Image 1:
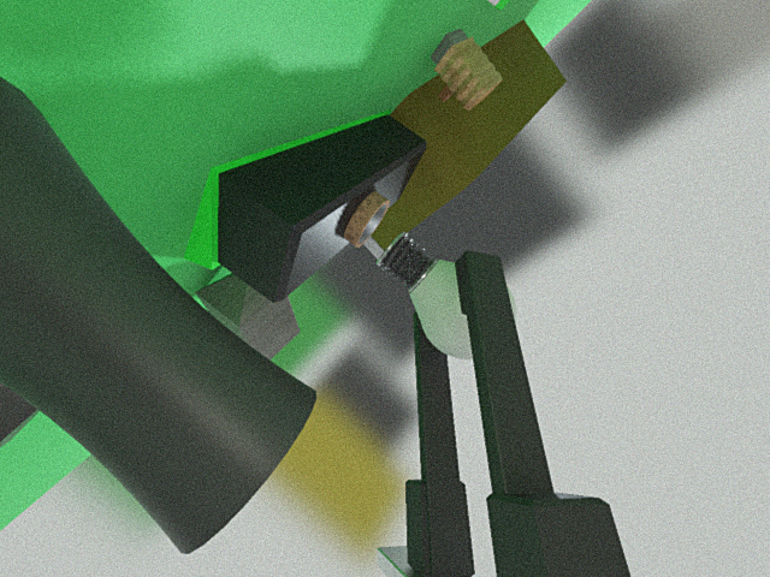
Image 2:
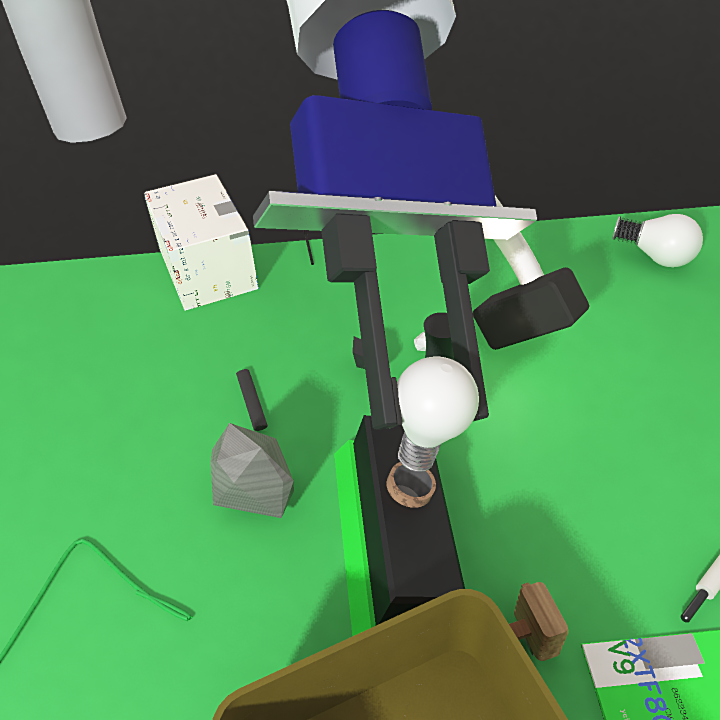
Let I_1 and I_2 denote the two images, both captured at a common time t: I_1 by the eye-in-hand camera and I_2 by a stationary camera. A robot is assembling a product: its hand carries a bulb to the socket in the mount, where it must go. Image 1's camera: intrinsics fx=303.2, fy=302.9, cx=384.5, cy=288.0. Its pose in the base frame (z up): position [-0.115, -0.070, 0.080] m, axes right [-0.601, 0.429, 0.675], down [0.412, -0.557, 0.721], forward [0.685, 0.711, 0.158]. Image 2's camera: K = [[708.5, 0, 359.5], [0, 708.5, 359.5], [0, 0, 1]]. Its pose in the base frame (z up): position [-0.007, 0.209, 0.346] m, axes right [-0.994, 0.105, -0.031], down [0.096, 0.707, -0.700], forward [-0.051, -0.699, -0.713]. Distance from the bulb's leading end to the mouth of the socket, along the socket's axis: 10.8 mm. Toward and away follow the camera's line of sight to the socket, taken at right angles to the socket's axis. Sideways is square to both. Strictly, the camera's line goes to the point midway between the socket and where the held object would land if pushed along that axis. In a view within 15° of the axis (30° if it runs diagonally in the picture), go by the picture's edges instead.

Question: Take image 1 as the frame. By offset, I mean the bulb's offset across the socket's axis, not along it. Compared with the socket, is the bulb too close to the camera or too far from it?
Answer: Too close
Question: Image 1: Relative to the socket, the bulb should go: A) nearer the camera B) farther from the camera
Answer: B
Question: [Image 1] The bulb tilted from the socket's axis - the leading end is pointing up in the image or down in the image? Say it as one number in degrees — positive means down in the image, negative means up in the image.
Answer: -5
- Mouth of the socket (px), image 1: [373, 224]
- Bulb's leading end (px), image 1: [389, 247]
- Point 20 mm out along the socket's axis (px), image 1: [415, 254]
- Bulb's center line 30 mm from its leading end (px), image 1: [450, 299]
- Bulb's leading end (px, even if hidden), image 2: [415, 458]
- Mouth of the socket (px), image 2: [413, 480]
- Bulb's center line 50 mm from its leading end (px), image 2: [443, 377]
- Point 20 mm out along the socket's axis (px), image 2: [426, 453]
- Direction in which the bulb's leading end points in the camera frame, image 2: [-0.17, 0.74, 0.65]
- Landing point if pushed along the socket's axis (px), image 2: [408, 472]
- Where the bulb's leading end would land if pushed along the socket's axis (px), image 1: [366, 231]
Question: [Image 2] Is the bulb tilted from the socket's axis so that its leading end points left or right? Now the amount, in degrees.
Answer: Right, 5°
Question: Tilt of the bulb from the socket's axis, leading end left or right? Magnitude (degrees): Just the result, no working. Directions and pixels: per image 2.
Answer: Right, 5°
